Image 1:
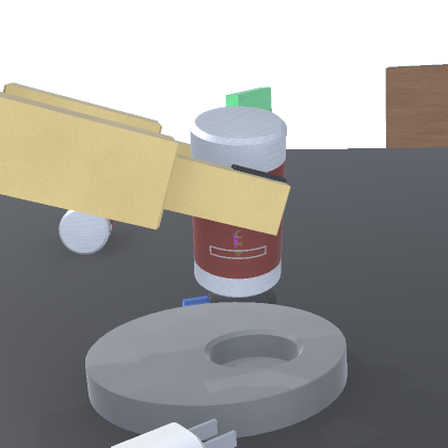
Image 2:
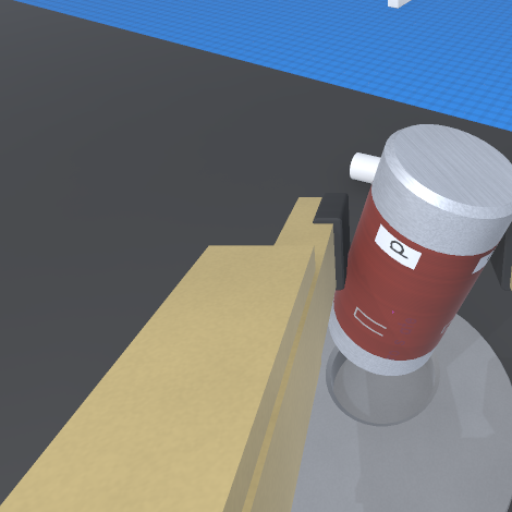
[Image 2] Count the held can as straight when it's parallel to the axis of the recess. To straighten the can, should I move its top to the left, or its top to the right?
Top to the left

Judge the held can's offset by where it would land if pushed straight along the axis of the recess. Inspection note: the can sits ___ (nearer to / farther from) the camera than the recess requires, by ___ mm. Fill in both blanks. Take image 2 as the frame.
Nearer to, 6 mm

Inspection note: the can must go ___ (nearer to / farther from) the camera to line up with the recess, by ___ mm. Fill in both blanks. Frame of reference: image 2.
Farther from, 6 mm
